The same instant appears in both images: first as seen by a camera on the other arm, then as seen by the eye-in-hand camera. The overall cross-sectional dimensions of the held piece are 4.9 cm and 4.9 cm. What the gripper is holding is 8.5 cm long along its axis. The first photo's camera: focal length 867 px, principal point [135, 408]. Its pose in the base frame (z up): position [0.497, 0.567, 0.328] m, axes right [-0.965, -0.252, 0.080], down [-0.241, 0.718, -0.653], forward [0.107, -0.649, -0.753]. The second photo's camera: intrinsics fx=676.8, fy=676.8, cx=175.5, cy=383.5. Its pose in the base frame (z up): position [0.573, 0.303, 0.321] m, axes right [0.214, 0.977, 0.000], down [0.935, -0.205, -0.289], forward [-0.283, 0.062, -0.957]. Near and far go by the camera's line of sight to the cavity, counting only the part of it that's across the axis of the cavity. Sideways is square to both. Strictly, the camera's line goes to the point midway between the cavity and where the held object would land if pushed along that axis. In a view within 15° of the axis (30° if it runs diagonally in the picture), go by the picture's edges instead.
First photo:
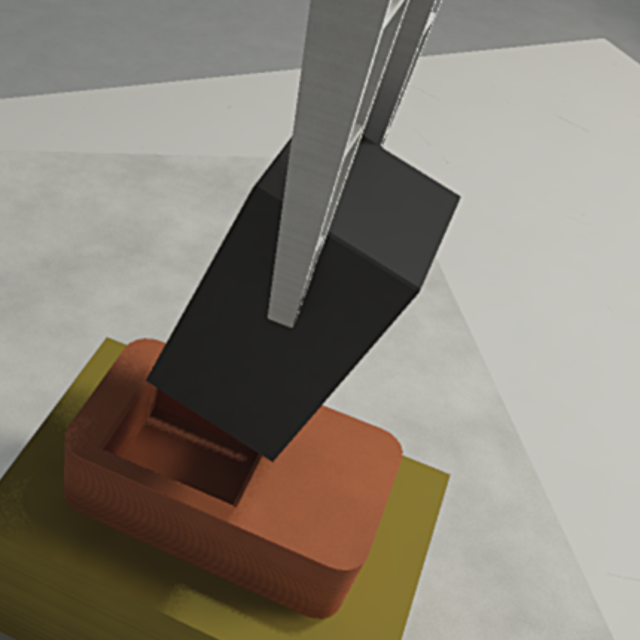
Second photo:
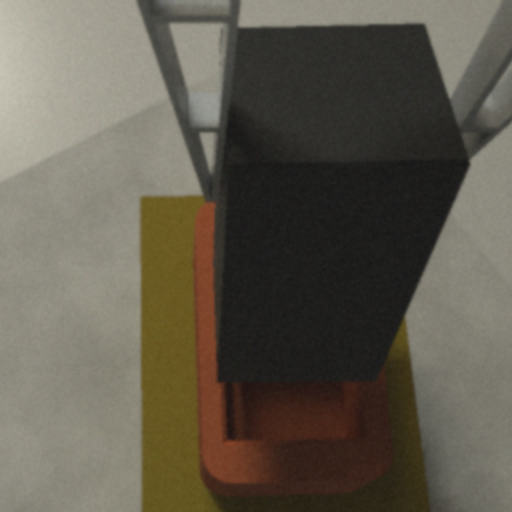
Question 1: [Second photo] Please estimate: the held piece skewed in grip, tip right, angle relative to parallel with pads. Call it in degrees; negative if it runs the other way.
1
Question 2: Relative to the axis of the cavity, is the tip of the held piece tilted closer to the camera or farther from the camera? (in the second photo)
closer
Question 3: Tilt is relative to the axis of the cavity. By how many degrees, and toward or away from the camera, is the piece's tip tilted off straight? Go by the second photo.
12 degrees, toward the camera.
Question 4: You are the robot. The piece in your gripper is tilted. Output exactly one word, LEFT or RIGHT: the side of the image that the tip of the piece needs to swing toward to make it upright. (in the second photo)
LEFT
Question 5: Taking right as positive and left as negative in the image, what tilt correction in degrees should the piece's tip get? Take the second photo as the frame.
-8°
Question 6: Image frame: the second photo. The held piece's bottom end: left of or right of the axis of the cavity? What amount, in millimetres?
left, 8.7 mm
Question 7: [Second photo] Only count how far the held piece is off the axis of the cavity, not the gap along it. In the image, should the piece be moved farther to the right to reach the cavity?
Yes
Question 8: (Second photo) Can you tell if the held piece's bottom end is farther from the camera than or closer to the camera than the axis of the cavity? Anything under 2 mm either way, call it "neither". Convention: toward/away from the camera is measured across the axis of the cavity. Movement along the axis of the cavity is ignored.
farther
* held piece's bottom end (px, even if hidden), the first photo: [236, 376]
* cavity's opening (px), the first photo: [195, 426]
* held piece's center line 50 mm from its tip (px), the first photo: [303, 278]
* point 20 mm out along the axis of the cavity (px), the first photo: [202, 389]
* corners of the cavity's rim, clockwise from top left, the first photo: [161, 359], [281, 406], [233, 502], [103, 446]
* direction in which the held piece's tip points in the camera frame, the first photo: [-0.31, 0.55, 0.77]
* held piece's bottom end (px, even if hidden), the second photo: [289, 319]
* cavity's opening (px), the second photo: [292, 371]
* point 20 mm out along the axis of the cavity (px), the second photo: [302, 353]
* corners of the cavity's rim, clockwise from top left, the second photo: [221, 309], [354, 306], [368, 437], [227, 440]
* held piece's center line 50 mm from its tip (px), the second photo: [311, 205]
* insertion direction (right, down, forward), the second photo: [0.00, 0.29, 0.96]
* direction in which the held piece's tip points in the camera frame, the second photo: [0.02, 0.52, 0.85]
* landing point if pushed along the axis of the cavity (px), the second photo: [277, 347]
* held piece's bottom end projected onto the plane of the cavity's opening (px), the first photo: [223, 426]
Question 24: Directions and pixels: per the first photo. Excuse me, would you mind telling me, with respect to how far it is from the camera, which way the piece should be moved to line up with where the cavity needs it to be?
Nearer the camera
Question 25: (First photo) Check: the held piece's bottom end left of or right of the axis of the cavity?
right
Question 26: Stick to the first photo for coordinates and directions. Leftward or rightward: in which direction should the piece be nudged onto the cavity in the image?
Leftward
